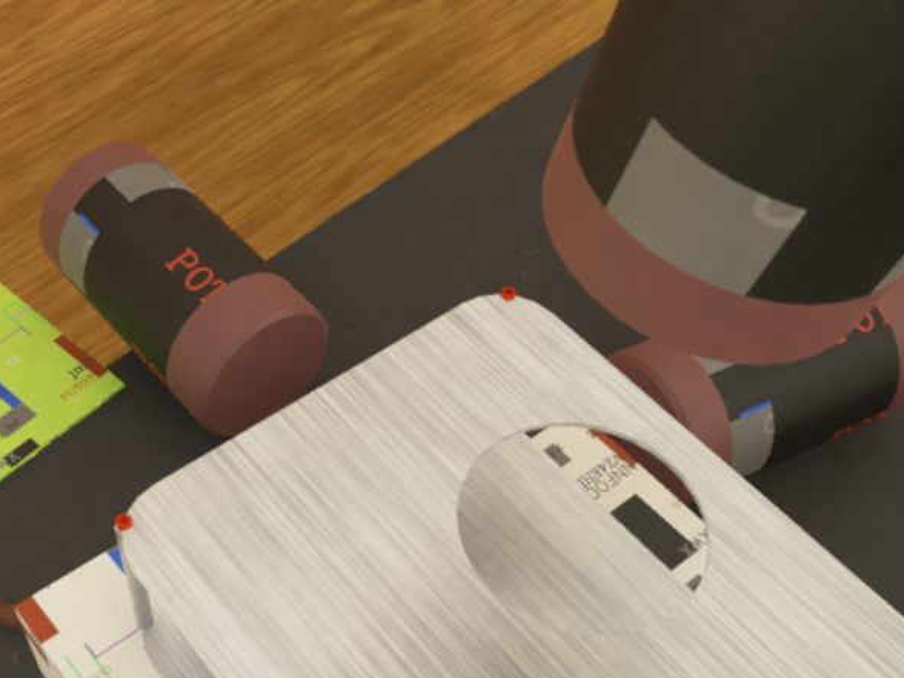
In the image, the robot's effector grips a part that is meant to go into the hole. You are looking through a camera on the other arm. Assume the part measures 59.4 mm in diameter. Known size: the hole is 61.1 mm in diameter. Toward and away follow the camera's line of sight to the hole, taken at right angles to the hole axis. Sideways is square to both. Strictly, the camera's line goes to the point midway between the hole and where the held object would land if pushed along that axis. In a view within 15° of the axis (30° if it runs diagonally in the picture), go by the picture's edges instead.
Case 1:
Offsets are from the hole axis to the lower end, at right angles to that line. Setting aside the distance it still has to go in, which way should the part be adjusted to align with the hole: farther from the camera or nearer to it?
Nearer
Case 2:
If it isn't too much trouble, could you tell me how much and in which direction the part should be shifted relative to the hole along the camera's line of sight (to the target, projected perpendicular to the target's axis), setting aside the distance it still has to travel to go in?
1.7 mm toward the camera
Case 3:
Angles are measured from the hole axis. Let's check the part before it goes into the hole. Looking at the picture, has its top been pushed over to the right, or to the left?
Right
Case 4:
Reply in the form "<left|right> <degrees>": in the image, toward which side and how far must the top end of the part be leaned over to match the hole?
left 7
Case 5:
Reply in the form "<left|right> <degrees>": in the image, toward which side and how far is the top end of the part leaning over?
right 7
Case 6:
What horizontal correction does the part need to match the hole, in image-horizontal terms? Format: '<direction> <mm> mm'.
right 1.0 mm
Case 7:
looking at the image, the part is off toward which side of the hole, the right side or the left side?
the left side
